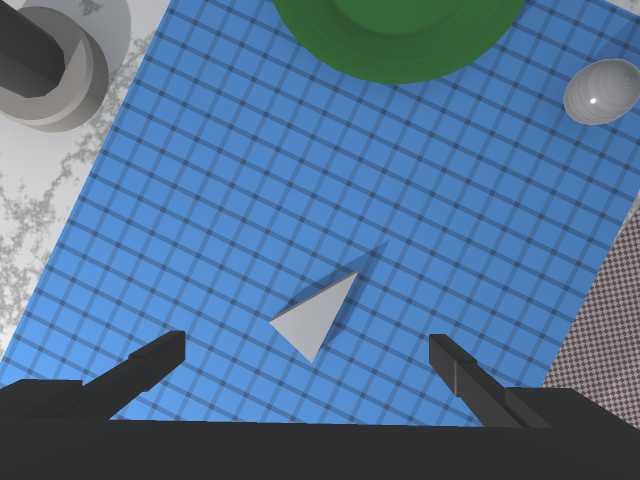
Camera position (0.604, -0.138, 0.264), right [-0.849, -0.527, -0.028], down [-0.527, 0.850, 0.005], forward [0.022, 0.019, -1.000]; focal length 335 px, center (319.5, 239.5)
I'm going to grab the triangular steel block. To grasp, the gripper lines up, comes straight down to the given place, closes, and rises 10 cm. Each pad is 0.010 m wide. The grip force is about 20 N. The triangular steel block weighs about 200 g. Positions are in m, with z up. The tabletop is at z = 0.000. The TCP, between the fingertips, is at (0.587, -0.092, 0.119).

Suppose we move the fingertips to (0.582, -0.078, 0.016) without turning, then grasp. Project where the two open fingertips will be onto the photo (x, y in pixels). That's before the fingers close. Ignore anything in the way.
(240, 321) and (383, 323)

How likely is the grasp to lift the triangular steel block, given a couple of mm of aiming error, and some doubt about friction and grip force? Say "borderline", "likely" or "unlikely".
borderline

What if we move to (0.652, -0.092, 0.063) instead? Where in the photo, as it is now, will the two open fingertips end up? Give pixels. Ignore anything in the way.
(135, 259) and (309, 260)

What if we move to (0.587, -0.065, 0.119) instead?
(154, 396) and (395, 401)

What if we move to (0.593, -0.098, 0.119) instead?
(183, 327) and (426, 330)

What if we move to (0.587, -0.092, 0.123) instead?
(181, 349) and (431, 352)

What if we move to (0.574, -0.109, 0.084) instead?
(251, 312) and (448, 314)

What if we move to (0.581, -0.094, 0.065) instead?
(235, 319) and (412, 321)

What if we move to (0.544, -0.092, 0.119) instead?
(268, 398) and (514, 402)

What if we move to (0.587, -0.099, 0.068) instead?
(228, 308) and (409, 310)
